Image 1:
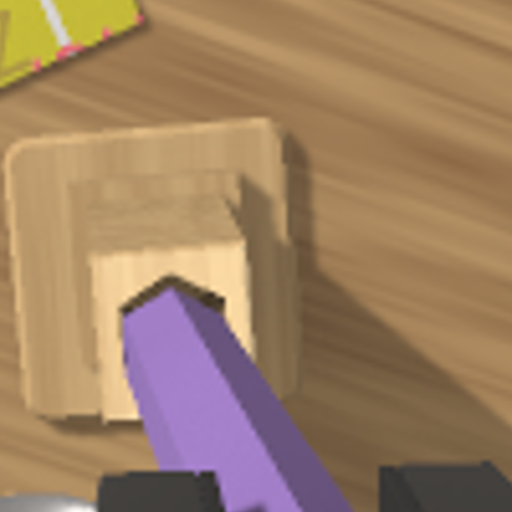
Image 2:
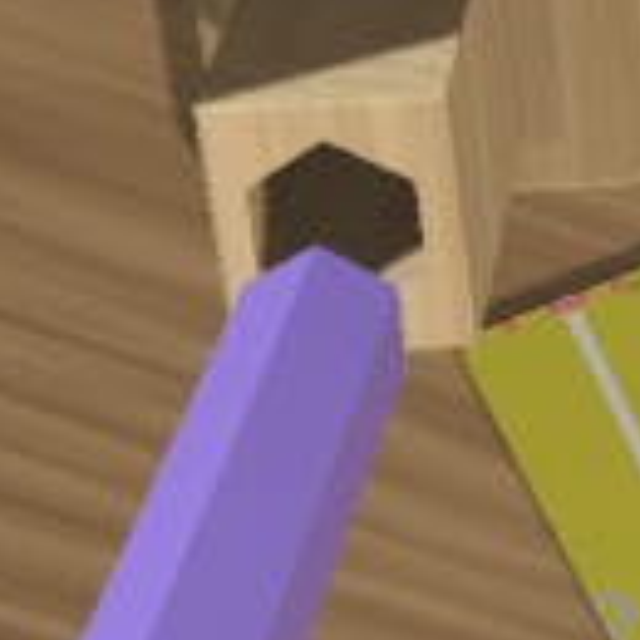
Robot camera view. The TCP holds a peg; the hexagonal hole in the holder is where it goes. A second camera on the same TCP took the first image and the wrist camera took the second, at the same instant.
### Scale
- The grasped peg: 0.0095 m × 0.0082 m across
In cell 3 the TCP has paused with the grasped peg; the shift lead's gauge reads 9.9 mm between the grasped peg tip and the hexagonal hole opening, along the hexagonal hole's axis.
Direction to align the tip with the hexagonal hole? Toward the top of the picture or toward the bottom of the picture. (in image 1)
Down
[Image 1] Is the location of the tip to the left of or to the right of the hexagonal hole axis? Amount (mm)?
Left, 0.6 mm
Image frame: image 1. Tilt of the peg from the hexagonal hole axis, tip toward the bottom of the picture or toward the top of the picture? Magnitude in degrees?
0°
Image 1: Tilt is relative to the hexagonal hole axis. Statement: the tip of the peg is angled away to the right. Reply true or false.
false
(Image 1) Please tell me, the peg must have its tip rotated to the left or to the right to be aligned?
To the right.
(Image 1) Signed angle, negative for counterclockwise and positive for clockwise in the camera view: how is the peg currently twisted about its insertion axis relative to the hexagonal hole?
3°
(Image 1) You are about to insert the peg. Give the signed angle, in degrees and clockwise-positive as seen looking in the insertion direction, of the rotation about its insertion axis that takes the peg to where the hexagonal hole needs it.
-3°
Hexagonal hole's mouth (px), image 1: (174, 332)
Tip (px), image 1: (172, 343)
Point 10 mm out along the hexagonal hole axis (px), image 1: (179, 355)
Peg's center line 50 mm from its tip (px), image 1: (251, 498)
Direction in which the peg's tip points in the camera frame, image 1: [-0.04, -0.17, 0.98]
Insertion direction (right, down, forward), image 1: [0.01, -0.18, 0.98]
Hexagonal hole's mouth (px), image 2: (336, 232)
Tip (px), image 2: (325, 326)
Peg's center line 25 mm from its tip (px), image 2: (231, 558)
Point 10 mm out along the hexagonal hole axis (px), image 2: (313, 310)
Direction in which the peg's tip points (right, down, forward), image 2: [0.05, -0.55, 0.83]
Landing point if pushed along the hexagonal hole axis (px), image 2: (348, 248)
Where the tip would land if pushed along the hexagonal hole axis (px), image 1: (167, 321)
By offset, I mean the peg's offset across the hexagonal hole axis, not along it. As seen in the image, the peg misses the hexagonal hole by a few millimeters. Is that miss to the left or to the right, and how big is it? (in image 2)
To the right, 0.8 mm
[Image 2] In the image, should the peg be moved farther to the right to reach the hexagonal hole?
No
